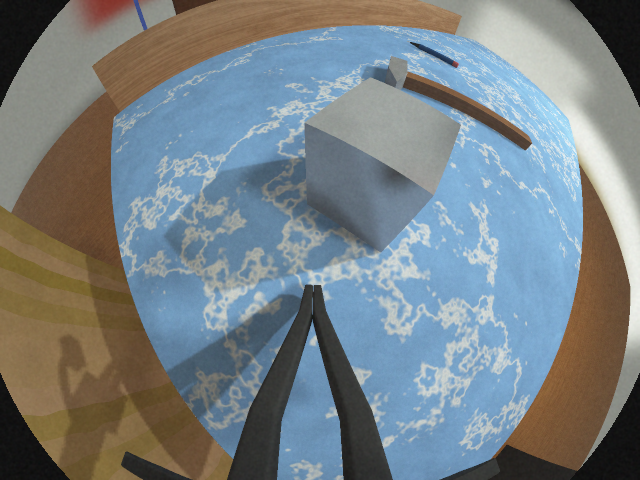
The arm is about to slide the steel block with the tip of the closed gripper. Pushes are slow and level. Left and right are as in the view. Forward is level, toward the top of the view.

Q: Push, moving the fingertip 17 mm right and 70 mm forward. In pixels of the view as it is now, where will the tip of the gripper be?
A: [339, 185]

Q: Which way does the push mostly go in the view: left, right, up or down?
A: up

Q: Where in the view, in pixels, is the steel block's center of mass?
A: [379, 164]

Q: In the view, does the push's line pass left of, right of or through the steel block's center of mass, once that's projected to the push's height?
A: Left of it

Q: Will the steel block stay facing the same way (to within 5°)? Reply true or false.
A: false
